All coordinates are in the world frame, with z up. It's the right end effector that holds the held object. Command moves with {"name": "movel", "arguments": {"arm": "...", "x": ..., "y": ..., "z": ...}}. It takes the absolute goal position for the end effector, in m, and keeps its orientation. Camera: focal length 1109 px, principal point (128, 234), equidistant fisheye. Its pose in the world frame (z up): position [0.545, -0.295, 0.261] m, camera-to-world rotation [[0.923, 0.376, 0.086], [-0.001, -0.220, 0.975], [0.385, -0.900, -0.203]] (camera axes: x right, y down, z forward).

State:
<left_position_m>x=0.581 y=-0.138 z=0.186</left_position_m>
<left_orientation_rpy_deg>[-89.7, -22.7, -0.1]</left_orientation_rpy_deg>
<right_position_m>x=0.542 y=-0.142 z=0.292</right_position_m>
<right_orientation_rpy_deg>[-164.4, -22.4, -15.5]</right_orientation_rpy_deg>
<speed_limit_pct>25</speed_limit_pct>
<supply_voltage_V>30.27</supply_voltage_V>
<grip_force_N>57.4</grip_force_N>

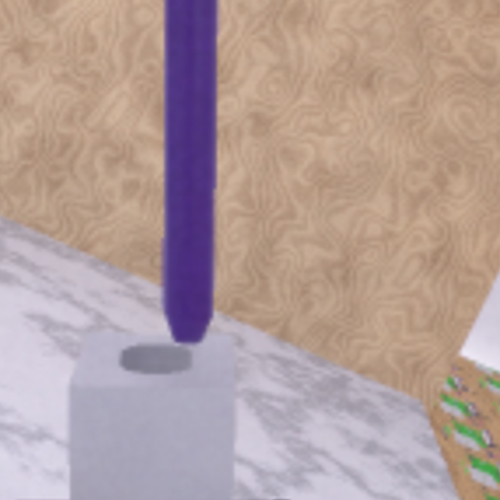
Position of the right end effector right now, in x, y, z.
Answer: x=0.542 y=-0.142 z=0.292
